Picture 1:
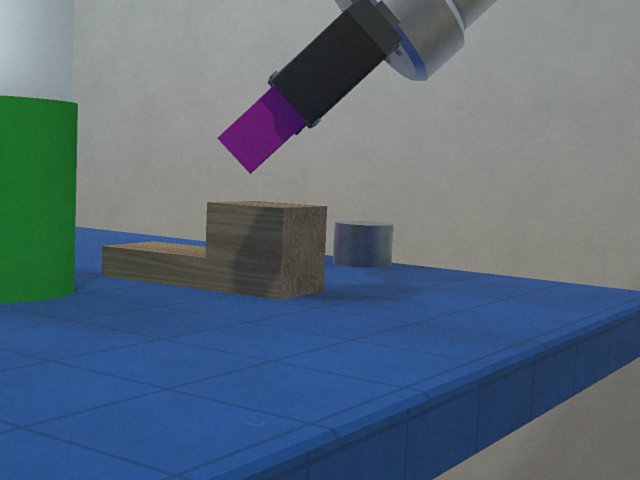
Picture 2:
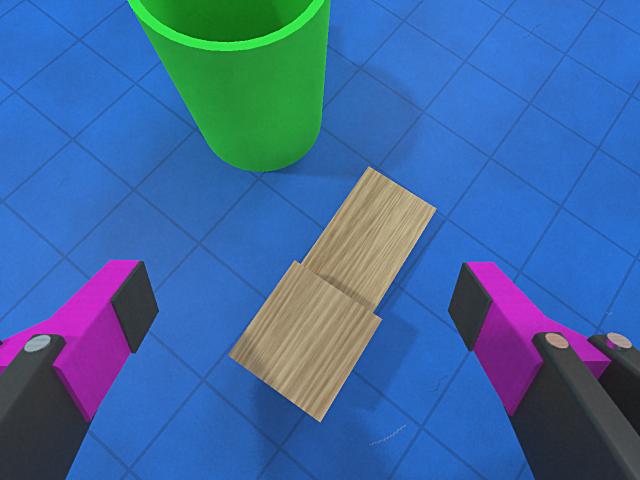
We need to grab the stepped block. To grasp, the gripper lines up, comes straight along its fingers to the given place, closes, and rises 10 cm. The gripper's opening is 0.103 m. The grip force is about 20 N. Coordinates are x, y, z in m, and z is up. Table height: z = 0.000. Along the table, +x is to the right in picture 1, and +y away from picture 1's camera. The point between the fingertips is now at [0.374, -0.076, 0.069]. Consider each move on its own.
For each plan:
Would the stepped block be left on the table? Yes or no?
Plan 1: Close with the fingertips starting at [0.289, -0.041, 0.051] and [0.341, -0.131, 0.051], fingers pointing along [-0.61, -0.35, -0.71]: Yes
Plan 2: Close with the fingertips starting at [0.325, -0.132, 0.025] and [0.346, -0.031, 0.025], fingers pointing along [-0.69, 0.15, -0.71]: Yes
